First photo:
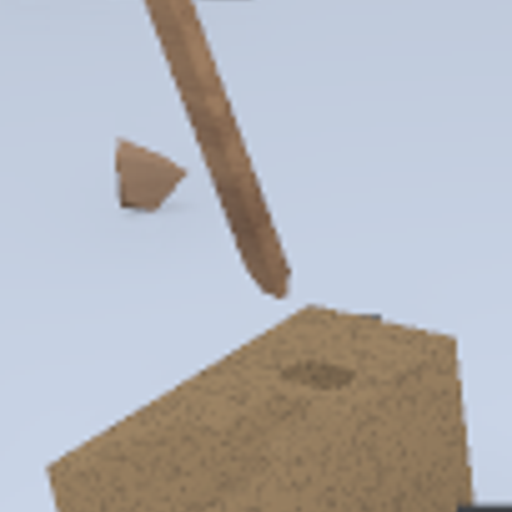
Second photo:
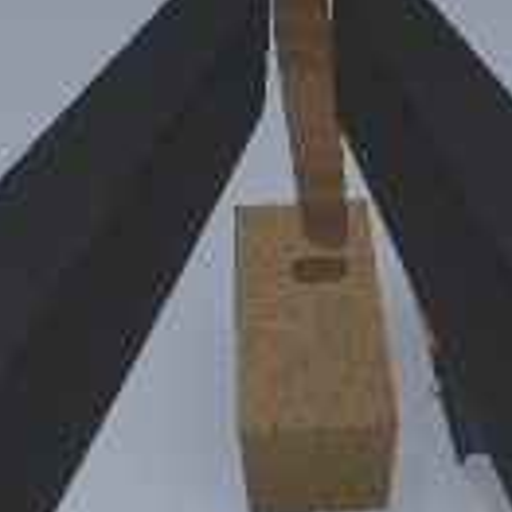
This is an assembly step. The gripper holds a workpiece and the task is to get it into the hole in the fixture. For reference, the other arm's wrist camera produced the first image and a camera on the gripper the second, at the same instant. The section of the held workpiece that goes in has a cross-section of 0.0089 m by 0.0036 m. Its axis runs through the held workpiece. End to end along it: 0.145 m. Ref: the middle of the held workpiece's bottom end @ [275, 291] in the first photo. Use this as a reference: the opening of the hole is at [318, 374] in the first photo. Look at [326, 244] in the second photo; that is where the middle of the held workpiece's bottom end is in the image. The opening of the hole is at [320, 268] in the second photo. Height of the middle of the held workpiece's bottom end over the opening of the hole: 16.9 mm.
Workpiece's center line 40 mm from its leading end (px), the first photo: [181, 37]
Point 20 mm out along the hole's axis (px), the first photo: [299, 252]
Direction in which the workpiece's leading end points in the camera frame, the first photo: [0.22, 0.80, 0.56]
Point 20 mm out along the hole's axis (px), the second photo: [319, 207]
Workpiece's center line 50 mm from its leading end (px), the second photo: [310, 92]
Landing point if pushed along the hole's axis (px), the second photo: [327, 294]
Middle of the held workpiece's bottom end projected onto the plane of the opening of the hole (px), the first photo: [292, 395]

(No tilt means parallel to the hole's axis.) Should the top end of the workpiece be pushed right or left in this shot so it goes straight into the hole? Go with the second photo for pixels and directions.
Right.

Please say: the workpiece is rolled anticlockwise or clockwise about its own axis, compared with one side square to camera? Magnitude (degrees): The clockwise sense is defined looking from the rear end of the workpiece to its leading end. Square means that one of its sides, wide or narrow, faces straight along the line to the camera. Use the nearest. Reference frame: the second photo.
Unclear from this view: probably between 29 degrees clockwise and 0 degrees. I'd look again from closer, or from another side.

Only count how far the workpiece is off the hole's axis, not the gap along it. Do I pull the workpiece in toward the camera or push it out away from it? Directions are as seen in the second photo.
Push it out away from the camera, 6.9 mm.

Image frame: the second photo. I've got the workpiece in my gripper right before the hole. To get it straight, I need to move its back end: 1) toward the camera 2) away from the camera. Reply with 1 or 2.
2

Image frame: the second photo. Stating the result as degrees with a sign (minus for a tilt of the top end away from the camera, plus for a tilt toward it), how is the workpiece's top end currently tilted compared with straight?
+11°

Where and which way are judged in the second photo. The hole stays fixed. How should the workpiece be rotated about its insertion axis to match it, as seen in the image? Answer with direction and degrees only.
counterclockwise 15 degrees

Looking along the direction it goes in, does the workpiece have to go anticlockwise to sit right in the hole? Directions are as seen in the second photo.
Yes

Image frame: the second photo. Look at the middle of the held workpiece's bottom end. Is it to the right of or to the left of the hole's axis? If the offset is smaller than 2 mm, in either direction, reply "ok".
ok

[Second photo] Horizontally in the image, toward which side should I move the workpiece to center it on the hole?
The left.

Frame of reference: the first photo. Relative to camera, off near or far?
Near

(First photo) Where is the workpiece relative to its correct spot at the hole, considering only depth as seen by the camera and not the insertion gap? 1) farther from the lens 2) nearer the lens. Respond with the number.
2
